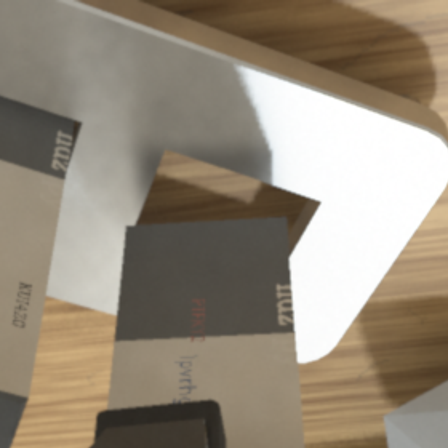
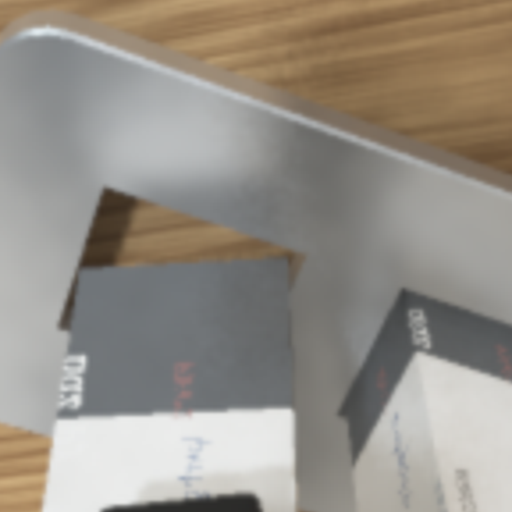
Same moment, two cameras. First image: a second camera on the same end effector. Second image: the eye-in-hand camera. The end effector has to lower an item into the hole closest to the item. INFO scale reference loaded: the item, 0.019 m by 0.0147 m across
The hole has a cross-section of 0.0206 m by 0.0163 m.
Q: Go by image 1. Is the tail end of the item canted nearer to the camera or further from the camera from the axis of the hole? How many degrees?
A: nearer, 6°
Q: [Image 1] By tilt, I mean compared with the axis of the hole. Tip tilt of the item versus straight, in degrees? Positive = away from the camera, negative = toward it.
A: +6°
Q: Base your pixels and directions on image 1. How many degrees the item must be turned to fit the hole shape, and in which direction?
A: 25° clockwise
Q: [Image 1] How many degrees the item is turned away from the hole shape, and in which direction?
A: 25° counterclockwise
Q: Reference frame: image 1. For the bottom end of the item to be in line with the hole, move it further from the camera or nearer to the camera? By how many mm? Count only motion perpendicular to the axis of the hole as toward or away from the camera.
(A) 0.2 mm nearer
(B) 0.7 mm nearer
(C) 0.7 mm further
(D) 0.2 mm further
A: B
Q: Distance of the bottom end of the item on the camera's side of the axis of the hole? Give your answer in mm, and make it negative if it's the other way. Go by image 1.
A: -0.7
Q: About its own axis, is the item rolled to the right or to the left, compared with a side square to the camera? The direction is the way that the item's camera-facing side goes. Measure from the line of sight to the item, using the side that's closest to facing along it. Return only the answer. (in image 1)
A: left
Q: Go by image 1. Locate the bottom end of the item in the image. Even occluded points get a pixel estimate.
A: (209, 269)
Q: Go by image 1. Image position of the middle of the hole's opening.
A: (221, 225)
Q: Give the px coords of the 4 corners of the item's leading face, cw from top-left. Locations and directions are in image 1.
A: (130, 226), (282, 218), (283, 310), (143, 316)
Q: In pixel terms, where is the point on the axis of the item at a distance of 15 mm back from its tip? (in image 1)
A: (209, 349)
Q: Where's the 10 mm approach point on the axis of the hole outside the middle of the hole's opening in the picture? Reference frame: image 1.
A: (220, 279)
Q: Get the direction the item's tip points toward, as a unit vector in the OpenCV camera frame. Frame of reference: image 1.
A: [0.02, -0.74, 0.67]
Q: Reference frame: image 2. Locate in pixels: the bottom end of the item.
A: (191, 325)
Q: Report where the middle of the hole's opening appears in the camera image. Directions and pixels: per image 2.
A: (179, 292)
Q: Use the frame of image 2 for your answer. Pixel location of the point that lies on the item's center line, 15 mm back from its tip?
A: (185, 430)
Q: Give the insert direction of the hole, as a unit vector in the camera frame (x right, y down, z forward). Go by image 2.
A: [0.00, -0.68, 0.74]
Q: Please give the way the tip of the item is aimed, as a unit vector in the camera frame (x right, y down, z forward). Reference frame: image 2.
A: [0.02, -0.74, 0.67]
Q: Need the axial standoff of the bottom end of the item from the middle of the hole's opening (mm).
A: 7.5 mm
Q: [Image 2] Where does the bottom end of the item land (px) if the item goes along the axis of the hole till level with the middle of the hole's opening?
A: (192, 286)
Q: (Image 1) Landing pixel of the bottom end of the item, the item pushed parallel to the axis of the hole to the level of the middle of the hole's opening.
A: (211, 229)
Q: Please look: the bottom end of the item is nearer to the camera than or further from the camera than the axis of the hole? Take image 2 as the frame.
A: nearer
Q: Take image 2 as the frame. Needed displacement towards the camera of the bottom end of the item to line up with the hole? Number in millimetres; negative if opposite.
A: -0.8
